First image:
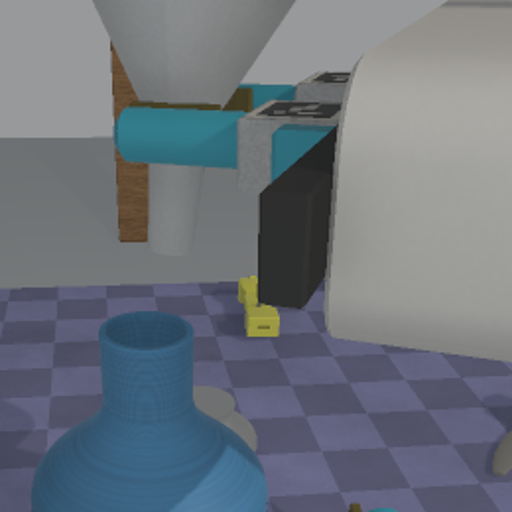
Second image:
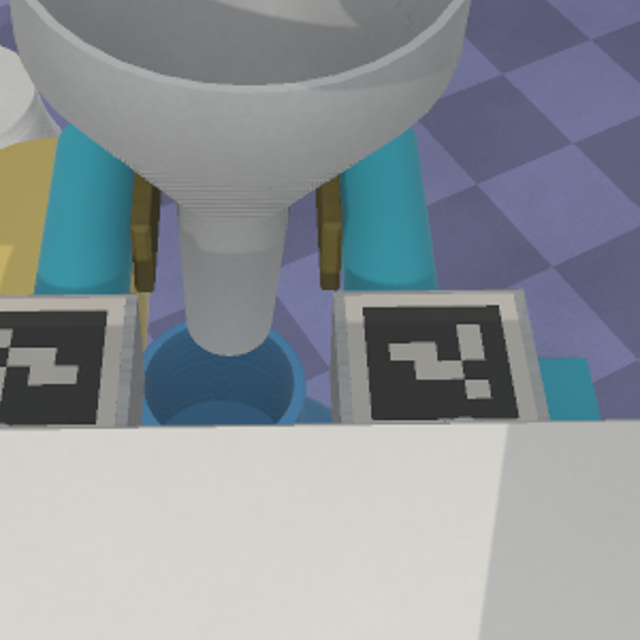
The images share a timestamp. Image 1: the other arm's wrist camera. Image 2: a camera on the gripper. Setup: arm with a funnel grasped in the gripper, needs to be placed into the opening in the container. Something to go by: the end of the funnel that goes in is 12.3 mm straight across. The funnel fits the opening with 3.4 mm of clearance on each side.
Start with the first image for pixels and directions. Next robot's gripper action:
Tilt the funnel's upper end 4 deg to the left, pivoting on its lower end. Shift the funnel 5.7 mm to the left. Then push it straight in.
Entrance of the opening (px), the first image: (146, 329)
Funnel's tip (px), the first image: (170, 247)
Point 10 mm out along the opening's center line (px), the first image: (145, 288)
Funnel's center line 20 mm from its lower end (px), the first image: (177, 149)
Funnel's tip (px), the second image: (229, 319)
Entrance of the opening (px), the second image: (219, 381)
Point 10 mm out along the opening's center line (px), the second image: (218, 332)
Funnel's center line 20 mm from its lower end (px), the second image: (233, 210)
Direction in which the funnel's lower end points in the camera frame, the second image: [-0.05, 0.71, 0.70]
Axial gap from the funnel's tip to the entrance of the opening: 19.6 mm
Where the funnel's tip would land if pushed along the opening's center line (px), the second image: (229, 419)
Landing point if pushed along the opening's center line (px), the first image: (171, 331)
